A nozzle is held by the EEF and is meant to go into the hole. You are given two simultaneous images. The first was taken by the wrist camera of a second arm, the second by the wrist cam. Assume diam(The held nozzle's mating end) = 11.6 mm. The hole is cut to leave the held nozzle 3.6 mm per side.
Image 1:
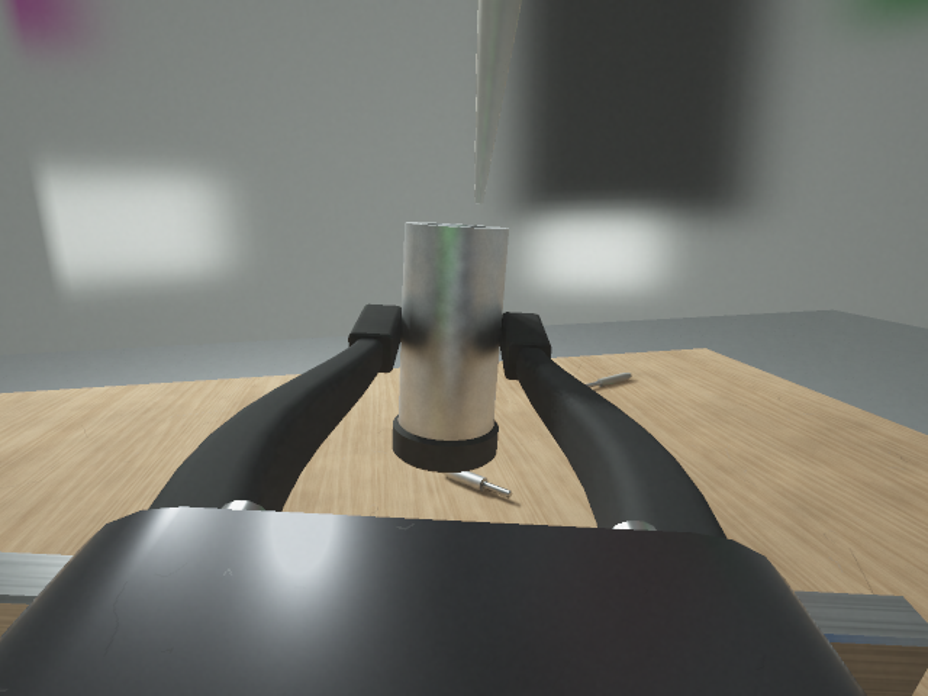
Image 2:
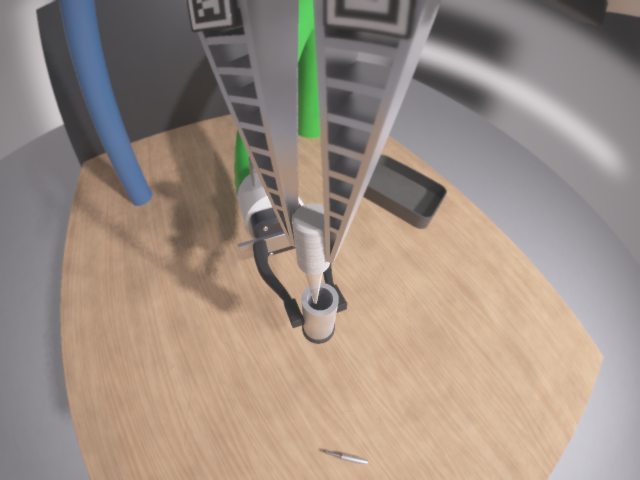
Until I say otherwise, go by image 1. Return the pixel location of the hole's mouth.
(457, 225)

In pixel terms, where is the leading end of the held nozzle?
(478, 203)

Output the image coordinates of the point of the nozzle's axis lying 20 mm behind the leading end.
(486, 122)

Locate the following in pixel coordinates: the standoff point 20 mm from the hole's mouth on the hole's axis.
(461, 143)

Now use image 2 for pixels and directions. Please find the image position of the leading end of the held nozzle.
(315, 302)

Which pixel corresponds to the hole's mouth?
(320, 298)

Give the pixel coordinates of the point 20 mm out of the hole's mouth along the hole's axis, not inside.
(320, 285)

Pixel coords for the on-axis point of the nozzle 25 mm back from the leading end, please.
(314, 285)

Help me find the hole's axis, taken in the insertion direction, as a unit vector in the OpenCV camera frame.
[-0.03, 0.63, 0.77]

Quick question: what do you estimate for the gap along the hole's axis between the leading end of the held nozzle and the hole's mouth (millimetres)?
6

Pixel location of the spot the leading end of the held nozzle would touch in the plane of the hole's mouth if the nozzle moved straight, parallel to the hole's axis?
(315, 305)

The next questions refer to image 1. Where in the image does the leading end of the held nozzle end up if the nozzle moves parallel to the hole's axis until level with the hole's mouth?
(477, 226)

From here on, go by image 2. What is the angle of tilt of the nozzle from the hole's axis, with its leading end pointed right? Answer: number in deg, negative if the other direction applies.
1

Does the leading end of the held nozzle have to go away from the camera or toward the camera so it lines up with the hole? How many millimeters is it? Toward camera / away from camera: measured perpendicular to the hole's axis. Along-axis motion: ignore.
6 mm away

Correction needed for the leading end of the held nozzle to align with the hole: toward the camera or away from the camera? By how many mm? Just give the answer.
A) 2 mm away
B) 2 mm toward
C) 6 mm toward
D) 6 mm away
D

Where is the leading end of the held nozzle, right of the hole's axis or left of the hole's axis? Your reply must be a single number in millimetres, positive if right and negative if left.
-3

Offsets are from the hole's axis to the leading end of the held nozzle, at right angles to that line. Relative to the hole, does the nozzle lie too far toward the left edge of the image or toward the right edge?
It lies too far toward the left edge.

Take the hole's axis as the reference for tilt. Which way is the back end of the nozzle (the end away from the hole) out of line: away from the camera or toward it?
Toward it

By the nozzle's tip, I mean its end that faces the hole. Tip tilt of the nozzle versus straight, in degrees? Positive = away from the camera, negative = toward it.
+3°
